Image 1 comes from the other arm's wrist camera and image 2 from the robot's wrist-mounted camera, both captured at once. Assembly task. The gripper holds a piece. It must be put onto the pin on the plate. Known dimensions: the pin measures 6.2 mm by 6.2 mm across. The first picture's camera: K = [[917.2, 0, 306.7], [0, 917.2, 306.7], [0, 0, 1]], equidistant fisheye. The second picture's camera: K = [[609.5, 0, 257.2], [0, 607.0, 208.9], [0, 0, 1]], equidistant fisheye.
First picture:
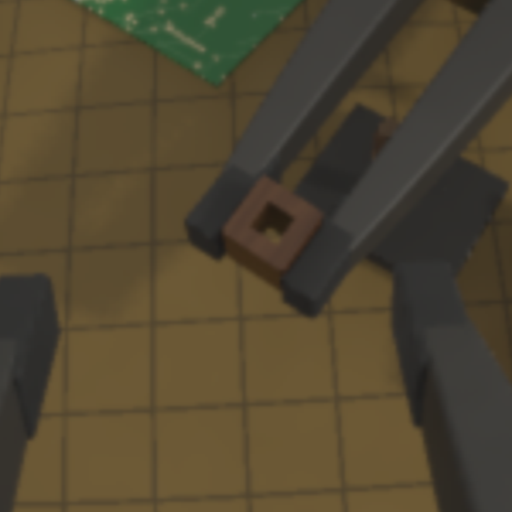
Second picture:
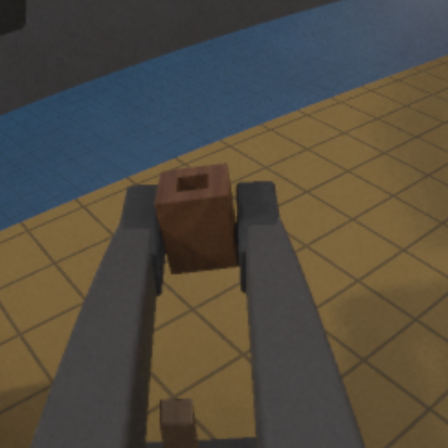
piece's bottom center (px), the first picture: (272, 247)
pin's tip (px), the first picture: (391, 128)
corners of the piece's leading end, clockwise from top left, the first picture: (264, 203), (319, 239), (281, 293), (225, 256)
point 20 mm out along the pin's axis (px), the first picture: (397, 82)
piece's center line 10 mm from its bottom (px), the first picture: (272, 234)
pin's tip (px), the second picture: (175, 410)
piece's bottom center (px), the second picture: (205, 252)
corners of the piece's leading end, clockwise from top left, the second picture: (174, 238), (237, 230), (239, 267), (170, 275)
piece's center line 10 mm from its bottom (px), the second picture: (198, 216)
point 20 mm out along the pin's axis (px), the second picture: (164, 338)
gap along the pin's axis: 2 mm
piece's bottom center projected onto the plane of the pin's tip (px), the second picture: (206, 257)
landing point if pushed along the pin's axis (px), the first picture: (273, 250)

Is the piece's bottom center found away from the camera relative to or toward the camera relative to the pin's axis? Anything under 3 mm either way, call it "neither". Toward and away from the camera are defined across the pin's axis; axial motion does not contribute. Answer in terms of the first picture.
toward

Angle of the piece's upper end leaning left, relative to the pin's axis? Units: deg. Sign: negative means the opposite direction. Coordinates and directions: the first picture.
-2.7

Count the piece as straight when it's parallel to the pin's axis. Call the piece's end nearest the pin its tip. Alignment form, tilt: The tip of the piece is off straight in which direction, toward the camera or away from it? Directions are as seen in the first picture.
The tip is off straight by 7.8° away from the camera.

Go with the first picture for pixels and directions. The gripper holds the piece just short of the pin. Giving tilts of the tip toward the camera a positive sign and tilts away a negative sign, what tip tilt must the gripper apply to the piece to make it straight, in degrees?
+7.8°

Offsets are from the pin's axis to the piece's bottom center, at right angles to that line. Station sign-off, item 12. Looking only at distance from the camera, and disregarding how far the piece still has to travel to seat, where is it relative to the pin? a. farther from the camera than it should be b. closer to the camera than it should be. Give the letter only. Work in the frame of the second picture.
a

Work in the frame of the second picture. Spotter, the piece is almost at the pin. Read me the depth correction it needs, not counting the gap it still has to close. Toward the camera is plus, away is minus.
+44 mm
